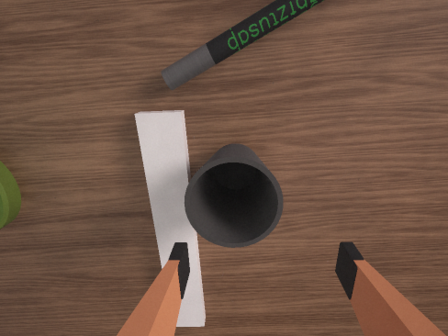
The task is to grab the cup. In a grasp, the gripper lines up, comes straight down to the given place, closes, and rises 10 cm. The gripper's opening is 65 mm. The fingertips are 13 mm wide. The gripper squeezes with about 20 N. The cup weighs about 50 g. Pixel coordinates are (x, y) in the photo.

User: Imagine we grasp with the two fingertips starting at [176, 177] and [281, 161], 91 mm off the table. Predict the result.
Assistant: The fingers miss it, and close on air.
